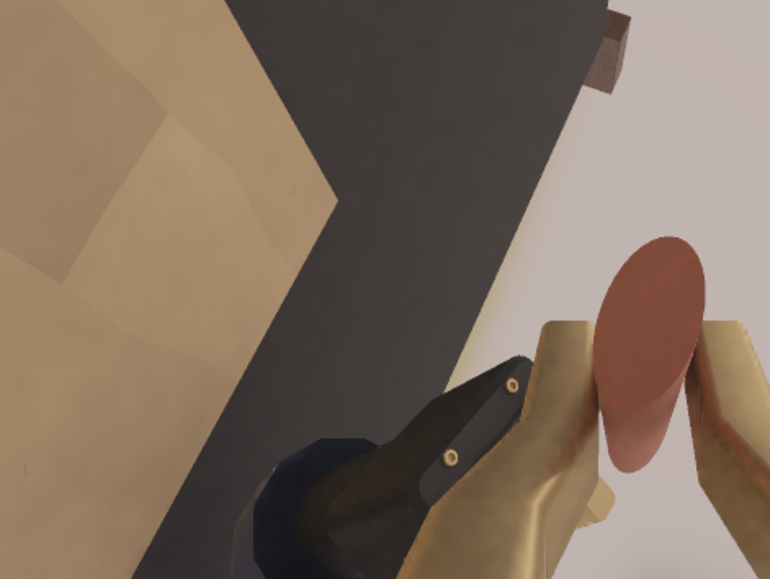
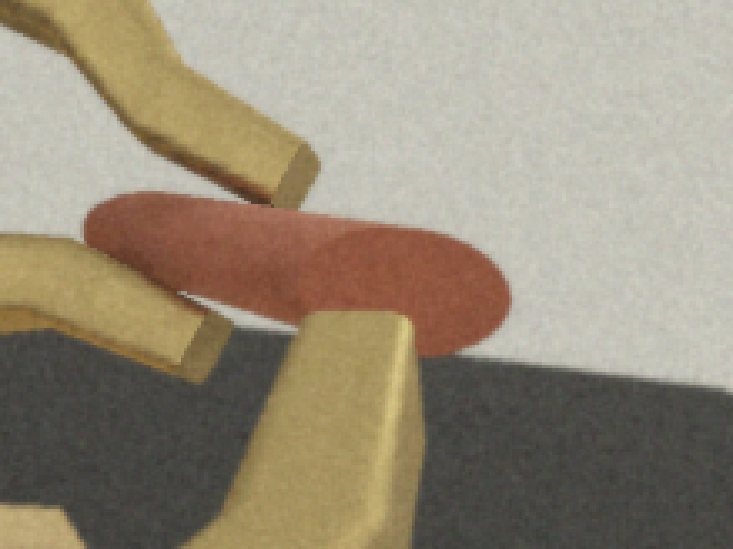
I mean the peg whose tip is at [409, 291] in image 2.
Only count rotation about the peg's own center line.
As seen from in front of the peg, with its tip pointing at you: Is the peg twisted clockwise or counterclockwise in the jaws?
counterclockwise
